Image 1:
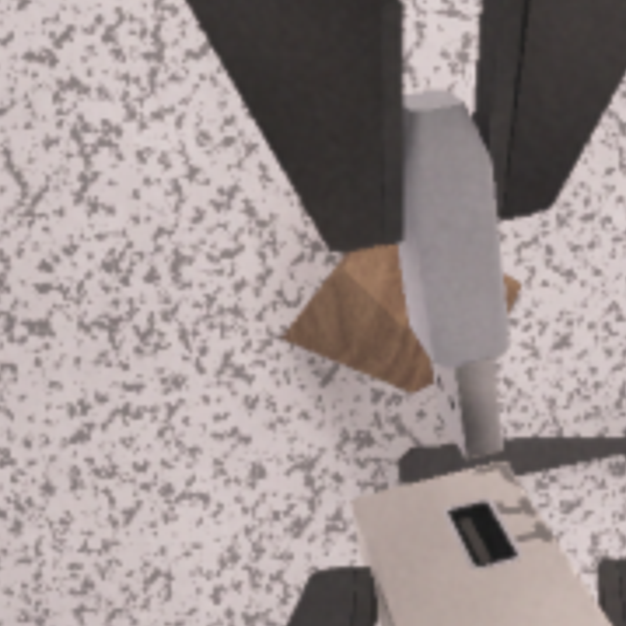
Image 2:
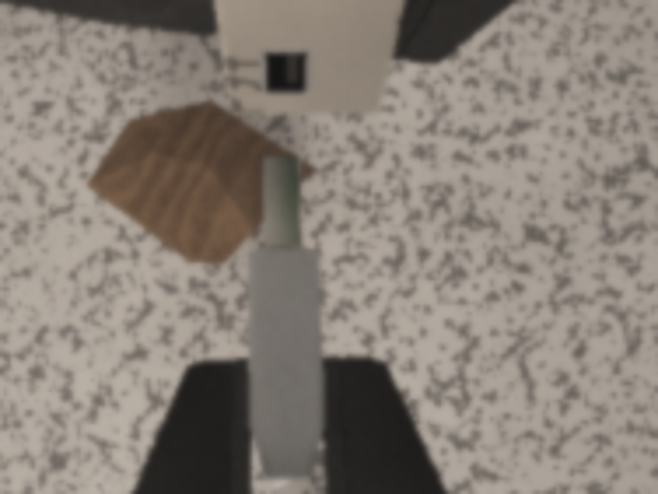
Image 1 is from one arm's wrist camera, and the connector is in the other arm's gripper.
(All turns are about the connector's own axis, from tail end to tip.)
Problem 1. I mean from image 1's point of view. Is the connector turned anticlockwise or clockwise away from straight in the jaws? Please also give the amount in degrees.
0°
